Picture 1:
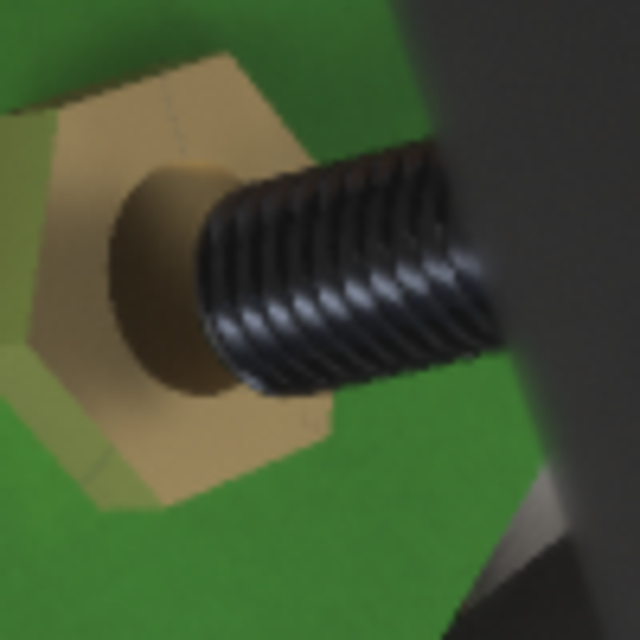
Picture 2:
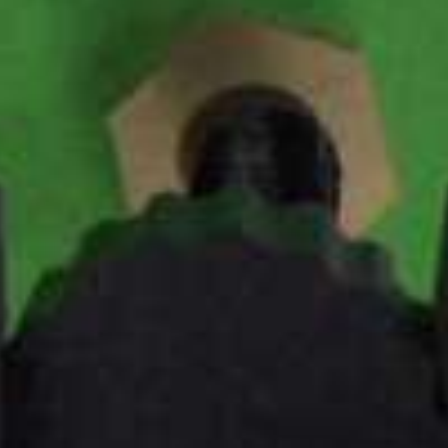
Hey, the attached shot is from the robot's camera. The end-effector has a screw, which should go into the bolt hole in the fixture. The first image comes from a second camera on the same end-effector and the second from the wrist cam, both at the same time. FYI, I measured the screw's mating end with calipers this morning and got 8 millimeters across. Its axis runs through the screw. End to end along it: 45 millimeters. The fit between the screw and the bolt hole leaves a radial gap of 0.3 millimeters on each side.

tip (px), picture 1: (268, 292)
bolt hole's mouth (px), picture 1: (197, 277)
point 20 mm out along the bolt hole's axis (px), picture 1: (613, 237)
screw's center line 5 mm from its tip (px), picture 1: (367, 268)
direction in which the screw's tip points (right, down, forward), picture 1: [-0.78, 0.14, 0.61]
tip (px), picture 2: (270, 169)
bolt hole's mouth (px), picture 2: (253, 158)
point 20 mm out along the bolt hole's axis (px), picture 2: (273, 263)
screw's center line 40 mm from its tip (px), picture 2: (224, 412)
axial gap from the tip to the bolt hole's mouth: 0.0033 m
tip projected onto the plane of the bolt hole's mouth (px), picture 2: (266, 153)
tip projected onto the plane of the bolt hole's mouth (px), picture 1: (204, 298)
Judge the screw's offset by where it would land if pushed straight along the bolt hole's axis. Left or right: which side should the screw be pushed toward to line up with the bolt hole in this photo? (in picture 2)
left
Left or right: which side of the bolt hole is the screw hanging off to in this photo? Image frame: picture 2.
right
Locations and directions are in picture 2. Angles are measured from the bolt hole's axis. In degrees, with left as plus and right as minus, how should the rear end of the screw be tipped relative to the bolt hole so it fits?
-6°
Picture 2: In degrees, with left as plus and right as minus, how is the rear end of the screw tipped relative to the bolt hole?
+6°
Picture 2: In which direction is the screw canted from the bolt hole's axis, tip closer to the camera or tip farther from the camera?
farther
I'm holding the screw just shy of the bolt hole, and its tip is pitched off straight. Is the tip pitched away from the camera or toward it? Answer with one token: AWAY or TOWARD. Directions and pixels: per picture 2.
AWAY
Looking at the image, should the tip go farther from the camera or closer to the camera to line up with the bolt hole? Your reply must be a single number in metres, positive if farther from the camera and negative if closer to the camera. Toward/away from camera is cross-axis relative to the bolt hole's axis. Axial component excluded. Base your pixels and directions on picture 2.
+0.0001
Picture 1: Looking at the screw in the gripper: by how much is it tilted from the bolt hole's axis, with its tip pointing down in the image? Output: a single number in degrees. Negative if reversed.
+6
